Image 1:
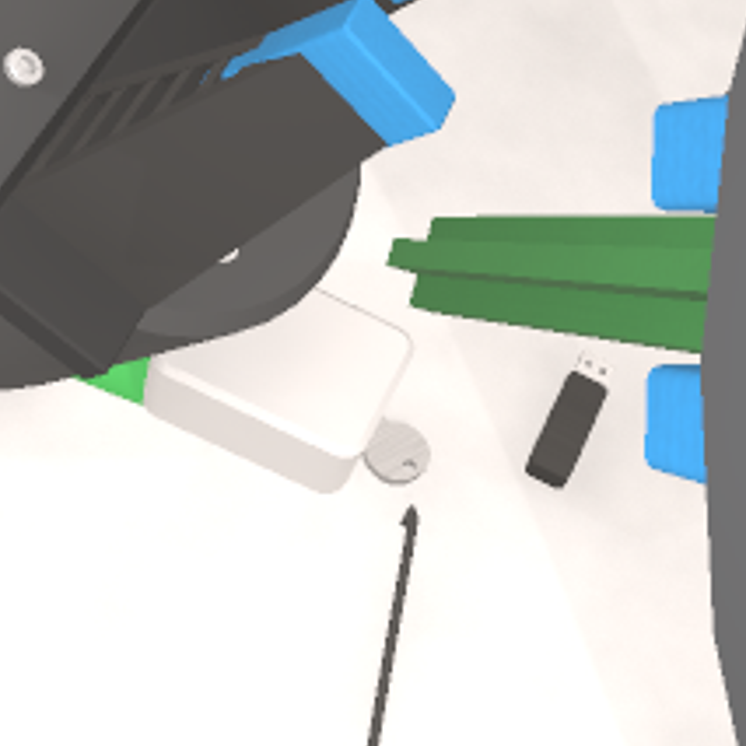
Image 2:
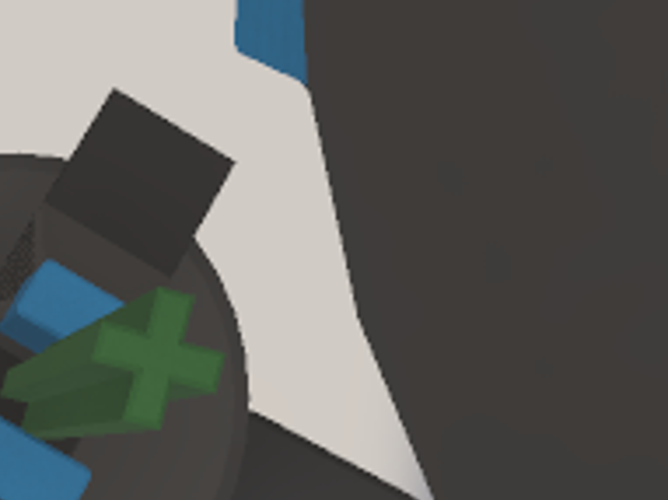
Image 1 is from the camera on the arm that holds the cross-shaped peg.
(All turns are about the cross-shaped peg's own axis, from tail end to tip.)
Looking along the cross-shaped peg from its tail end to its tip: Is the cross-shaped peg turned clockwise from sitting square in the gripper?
Yes
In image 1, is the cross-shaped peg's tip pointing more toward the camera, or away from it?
Away
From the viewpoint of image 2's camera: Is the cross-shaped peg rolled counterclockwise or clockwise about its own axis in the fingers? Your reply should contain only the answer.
Counterclockwise
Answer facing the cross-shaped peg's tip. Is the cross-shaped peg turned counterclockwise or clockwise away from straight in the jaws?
Counterclockwise
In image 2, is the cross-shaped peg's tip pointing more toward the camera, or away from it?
Toward
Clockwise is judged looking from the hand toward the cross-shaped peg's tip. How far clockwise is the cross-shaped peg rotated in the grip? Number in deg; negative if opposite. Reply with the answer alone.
15
